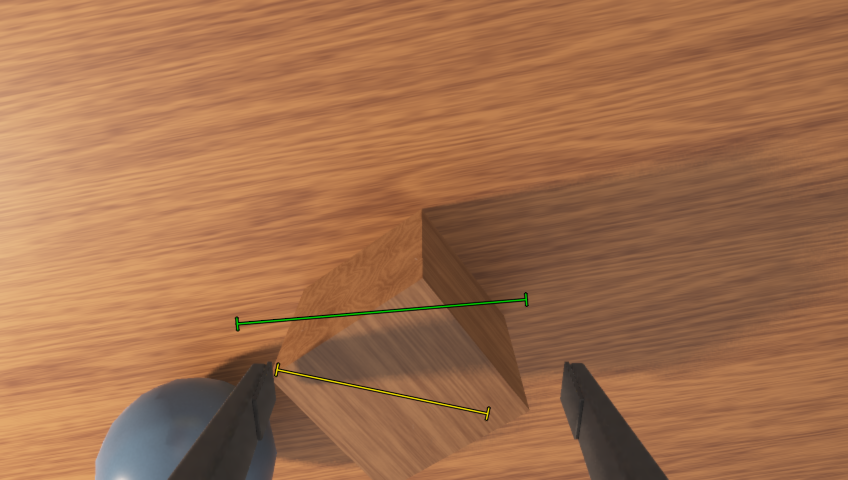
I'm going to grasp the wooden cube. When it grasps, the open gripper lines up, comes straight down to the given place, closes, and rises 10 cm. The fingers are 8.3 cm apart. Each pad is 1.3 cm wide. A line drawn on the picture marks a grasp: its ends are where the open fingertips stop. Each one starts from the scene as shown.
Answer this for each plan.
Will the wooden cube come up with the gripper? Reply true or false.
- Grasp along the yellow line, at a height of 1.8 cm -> false
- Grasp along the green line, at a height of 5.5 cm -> false
